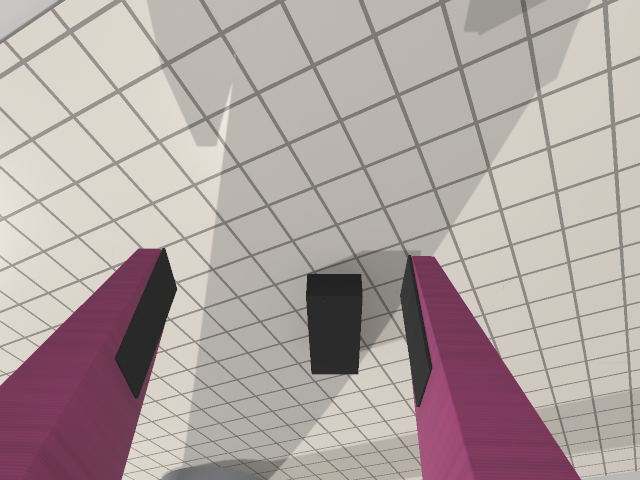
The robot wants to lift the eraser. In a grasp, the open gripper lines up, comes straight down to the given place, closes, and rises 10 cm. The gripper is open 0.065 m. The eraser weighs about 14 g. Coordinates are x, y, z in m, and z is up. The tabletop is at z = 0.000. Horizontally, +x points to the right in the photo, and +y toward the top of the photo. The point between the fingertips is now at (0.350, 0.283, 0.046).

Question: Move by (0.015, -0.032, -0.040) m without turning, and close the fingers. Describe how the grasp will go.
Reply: The fingers miss it, and close on air.
